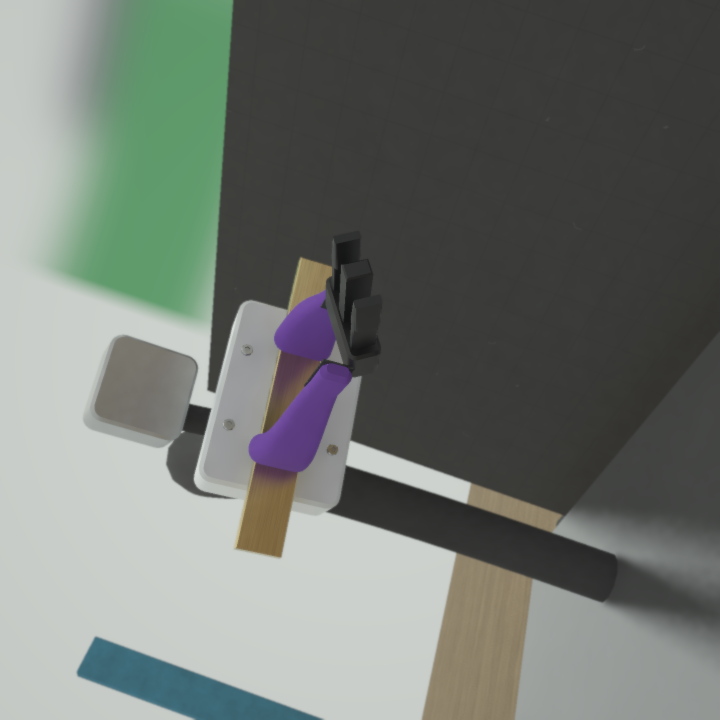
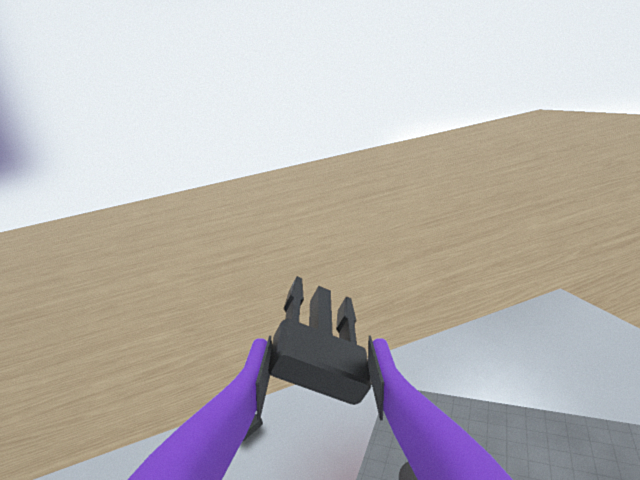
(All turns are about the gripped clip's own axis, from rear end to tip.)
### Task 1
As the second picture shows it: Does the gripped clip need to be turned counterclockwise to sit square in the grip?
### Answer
Yes
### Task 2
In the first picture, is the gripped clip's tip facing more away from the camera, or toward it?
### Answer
Toward
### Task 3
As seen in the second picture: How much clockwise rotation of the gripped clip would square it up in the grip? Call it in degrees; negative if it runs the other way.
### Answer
-26
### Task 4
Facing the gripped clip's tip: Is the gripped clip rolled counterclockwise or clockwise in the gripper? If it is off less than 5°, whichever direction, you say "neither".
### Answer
Counterclockwise
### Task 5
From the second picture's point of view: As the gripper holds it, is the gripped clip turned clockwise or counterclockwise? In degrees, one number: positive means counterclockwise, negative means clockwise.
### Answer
-26
